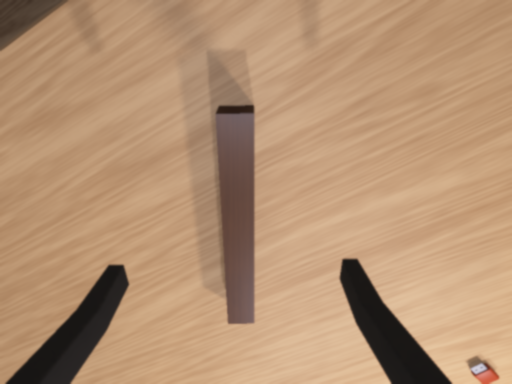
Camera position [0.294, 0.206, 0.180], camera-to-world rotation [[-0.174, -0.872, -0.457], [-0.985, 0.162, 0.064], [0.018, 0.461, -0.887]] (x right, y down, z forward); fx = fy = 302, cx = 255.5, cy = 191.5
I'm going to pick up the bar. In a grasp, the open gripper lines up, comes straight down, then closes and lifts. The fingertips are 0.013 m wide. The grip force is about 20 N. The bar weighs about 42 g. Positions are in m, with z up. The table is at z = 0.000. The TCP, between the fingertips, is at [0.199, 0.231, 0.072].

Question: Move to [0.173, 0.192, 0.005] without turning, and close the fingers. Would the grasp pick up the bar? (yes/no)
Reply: no
